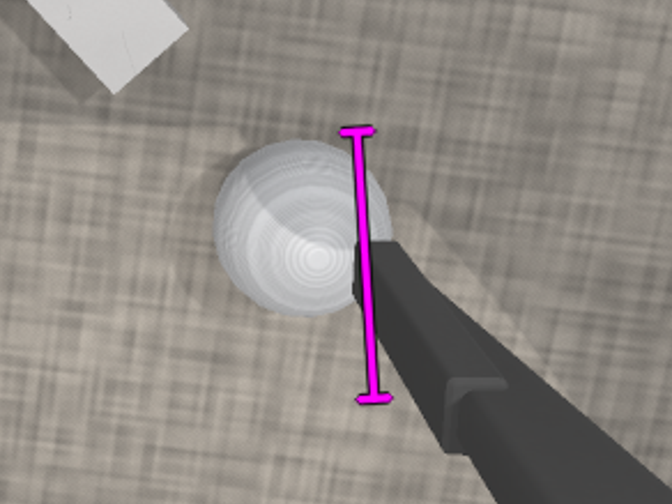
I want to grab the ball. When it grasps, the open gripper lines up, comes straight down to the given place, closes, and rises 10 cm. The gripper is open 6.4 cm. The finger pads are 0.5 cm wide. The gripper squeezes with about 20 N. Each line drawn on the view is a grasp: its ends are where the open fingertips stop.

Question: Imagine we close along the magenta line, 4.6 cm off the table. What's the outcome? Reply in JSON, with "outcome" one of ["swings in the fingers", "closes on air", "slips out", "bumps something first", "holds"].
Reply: {"outcome": "closes on air"}
